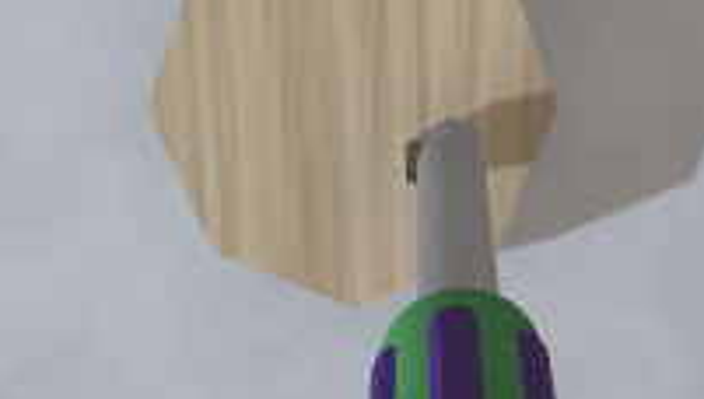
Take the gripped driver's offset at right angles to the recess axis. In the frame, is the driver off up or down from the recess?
up
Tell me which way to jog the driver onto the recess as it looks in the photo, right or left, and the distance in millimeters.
Left, 2.1 millimeters
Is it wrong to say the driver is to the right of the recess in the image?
No
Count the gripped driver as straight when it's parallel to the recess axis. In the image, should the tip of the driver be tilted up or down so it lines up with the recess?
down
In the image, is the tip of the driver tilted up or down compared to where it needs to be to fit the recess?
up
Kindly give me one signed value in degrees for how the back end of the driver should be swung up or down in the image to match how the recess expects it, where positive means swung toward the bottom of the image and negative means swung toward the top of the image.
-10°
